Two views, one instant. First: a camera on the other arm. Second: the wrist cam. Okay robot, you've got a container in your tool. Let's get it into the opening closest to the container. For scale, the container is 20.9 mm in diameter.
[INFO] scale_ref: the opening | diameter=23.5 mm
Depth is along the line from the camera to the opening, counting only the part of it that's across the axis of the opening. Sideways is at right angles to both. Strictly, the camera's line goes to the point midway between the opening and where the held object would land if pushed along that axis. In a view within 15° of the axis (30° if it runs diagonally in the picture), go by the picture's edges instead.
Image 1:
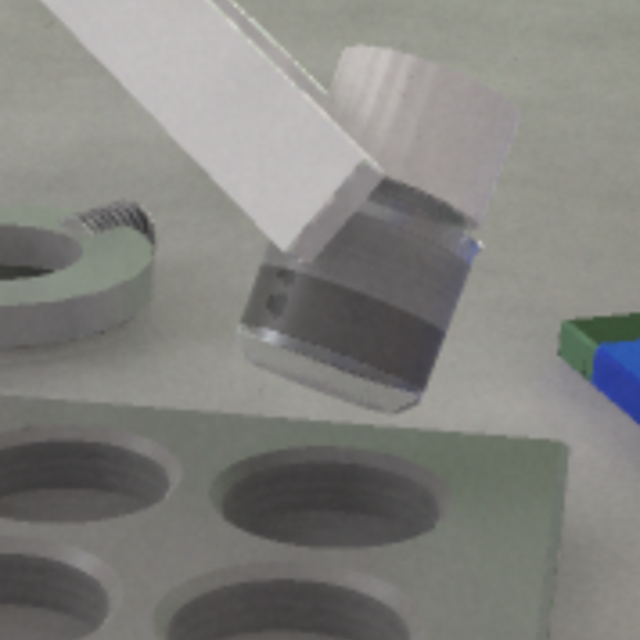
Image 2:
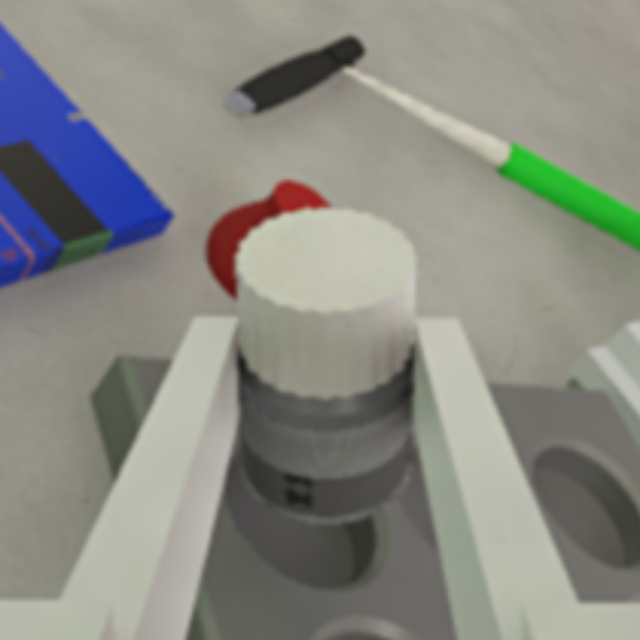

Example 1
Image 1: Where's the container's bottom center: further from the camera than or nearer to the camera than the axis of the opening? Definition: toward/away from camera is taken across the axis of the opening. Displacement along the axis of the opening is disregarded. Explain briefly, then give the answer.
Image 1: bottom at (321, 387), opening at (331, 495)
Image 2: bottom at (325, 472), opening at (307, 504)
Let g be the gap along the axis, d the offset away from image 1's camera, and s the offset to the right in image 1
s ≈ -1.5 mm
In image 1 it looks 11.3 mm out along the axis: 0.91 g + 0.41 d = 11.3
In image 2 it looks 4.4 mm out along the axis: 0.74 g - 0.59 d + 0.32 s = 4.4
Solving: g = 10.3 mm, d = 4.7 mm
=> Further
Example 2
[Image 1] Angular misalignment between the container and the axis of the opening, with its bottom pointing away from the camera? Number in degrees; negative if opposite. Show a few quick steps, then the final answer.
If it were straight, the container would be seen about 68° from end-on
It's seen about 93° from end-on
Its top leans 93 - 68 = 25° further from the camera, so its bottom points nearer to the camera
=> -25
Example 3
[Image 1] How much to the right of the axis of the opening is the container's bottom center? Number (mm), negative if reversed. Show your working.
Bottom at (321, 387), opening at (331, 495)
Gap along the axis ≈ 10.3 mm
Pushed straight in, it lands at (317, 476)
Its miss has a component of 14.0 px to the left
Scale that way ≈ 9.25 px/mm
Offset = 14.0 / 9.25 = 1.5 mm
=> -1.5
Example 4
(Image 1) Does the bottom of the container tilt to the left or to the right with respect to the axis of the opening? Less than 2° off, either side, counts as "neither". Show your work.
Bottom at (321, 387)
30 mm back along its center line: (421, 114)
If it were straight, that would be at (331, 101)
The difference has a component of 92.2 px to the right
At about 9.82 px/mm, that's 92.2 / 9.82 = 9.4 mm
Its top leans asin(9.4 / 30) = 18° that way, so its bottom points to the left
=> Left
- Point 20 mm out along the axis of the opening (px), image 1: (338, 315)
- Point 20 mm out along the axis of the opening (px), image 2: (388, 414)
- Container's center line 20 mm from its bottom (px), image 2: (326, 350)
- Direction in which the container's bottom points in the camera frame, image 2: [0.00, 0.82, 0.57]
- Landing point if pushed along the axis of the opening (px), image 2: (285, 518)
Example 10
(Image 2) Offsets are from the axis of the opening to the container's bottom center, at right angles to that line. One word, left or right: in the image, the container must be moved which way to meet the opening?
right
